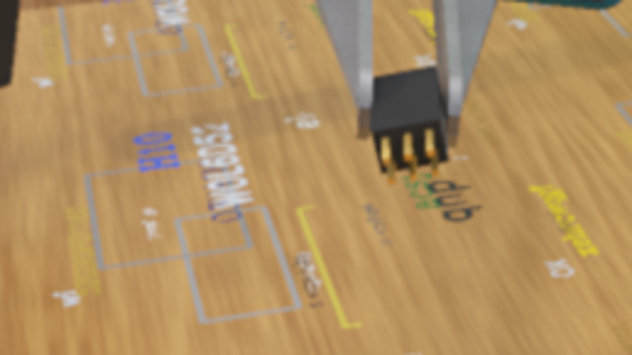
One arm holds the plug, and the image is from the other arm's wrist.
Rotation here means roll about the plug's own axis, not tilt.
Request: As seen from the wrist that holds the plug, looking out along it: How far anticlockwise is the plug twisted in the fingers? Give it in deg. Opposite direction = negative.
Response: -17

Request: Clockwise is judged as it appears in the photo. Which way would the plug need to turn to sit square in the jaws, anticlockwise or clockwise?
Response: Clockwise
